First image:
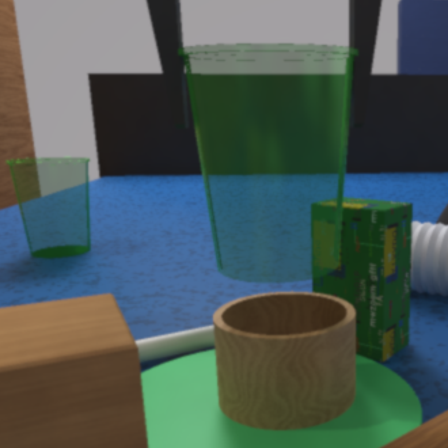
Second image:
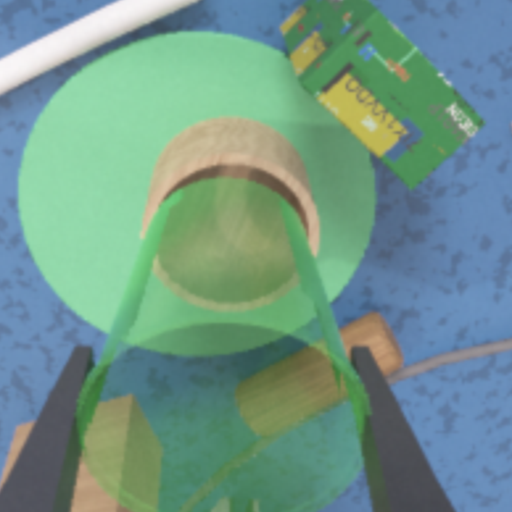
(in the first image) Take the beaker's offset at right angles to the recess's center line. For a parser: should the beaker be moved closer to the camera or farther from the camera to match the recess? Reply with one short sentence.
It should be moved closer to the camera.

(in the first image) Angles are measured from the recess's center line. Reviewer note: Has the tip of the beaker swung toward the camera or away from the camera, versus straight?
The tip has swung 2° away from the camera.

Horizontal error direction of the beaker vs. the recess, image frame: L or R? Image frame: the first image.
L
